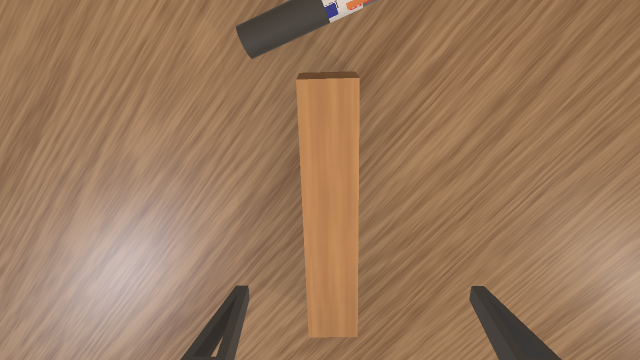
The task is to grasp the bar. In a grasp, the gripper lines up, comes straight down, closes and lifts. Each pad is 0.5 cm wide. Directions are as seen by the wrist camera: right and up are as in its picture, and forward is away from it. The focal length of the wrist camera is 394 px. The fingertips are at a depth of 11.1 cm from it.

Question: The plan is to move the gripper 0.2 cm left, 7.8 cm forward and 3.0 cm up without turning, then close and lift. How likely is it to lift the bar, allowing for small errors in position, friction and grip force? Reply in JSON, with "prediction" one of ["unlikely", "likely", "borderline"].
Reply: {"prediction": "borderline"}

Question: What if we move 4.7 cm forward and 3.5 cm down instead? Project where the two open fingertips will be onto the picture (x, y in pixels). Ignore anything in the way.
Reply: [270, 345] and [425, 345]

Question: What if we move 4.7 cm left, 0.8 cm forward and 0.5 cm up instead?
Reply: [97, 268] and [302, 269]

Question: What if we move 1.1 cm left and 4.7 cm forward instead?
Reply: [241, 257] and [396, 258]

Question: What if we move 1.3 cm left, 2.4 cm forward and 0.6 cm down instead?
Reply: [224, 290] and [405, 291]

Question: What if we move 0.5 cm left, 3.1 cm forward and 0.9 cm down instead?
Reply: [250, 292] and [422, 293]

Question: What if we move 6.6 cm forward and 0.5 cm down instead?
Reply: [275, 262] and [414, 262]
